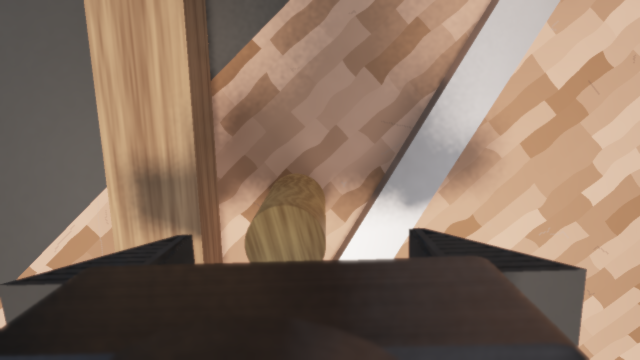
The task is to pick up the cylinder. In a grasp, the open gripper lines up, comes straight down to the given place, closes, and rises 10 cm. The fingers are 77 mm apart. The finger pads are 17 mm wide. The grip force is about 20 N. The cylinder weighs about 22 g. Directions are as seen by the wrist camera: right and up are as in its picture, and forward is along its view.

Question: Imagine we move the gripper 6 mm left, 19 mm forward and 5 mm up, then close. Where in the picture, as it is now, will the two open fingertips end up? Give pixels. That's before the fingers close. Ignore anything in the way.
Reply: (195, 234) and (382, 228)

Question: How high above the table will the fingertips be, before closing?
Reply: 34 mm

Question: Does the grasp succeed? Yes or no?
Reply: Yes
